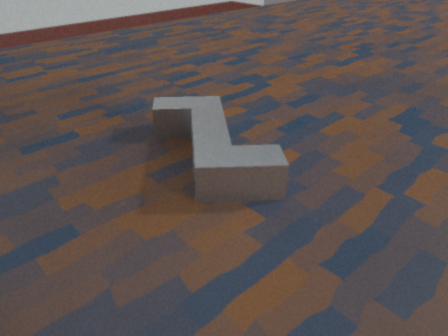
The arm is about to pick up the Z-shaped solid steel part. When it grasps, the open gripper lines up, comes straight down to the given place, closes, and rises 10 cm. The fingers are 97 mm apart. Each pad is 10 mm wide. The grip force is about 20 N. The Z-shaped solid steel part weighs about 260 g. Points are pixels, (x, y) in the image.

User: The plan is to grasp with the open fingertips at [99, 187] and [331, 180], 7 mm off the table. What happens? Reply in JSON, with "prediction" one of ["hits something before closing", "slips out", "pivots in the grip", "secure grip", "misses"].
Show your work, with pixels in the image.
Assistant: Way in: clear.
The fingers overlap it by 10 mm from their tips.
Width at the pads: 37 mm
Once gripped, the pads press on it head-on.
Weight: about 260 g
Center of mass: [209, 140], 36 mm horizontally from the middle of where it's gripped
The pads can hold that.
Answer: {"prediction": "secure grip"}
